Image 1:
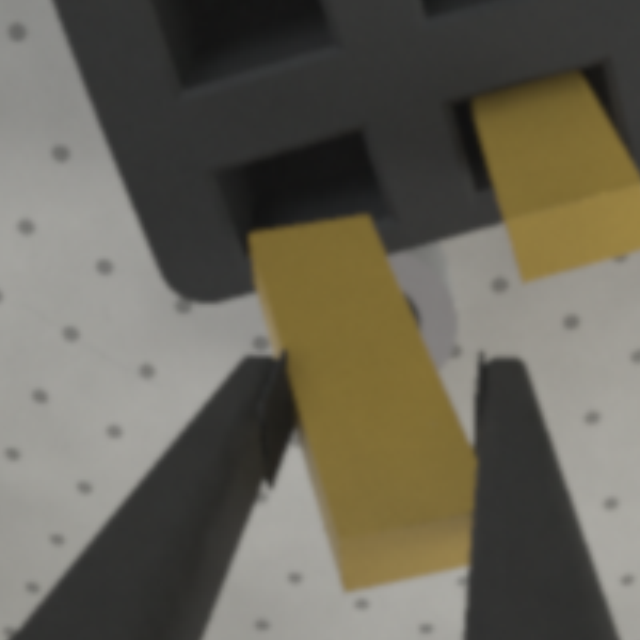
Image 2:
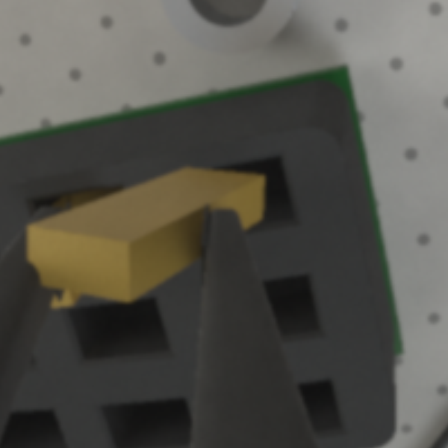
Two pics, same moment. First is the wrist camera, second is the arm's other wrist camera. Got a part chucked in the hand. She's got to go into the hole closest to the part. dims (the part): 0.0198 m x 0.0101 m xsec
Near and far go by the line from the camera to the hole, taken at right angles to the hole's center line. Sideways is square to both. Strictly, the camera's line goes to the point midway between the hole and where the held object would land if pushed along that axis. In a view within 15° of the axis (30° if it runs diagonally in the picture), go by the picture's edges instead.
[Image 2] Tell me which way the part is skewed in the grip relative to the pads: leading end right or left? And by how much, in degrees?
Right, 20°
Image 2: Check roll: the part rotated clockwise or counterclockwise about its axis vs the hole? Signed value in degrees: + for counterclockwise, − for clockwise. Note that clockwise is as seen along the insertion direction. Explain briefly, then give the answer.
Across its leading end, its midline runs from (223, 213) to (224, 171)
Matched to the hole, that would run from (228, 213) to (220, 171)
So it's rolled about 14° clockwise
Answer: -14
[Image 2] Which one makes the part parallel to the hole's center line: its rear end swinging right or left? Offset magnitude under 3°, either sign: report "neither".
Right
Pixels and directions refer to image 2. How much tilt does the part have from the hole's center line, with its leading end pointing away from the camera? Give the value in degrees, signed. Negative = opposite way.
3
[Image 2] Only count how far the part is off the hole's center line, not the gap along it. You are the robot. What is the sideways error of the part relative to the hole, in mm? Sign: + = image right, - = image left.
-3.4 mm
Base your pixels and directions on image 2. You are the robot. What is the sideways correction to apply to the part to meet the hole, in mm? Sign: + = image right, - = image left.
+3.4 mm
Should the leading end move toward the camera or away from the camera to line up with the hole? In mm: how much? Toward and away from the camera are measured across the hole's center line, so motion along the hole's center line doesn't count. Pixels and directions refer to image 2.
Away, 3.9 mm
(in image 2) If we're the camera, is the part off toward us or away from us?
toward us
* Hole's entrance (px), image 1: (301, 198)
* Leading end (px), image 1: (311, 249)
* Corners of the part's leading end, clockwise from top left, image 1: (249, 233), (368, 214), (370, 265), (254, 284)
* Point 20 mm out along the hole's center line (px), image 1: (297, 250)
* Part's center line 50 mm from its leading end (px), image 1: (384, 454)
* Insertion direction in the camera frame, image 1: [-0.13, -0.42, 0.90]
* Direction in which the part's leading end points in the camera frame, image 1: [-0.32, -0.52, 0.79]
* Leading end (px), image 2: (224, 192)
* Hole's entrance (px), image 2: (236, 198)
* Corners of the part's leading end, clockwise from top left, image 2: (186, 167), (264, 175), (262, 218), (185, 208)
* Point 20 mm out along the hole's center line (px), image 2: (223, 227)
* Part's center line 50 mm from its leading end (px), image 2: (126, 239)
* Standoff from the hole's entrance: 9.9 mm
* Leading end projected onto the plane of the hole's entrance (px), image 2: (230, 179)
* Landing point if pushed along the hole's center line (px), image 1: (312, 224)
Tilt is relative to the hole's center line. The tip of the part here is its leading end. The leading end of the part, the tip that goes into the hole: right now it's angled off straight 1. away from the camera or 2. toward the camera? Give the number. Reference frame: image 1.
2
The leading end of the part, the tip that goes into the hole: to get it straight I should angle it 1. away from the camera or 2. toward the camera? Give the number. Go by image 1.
1
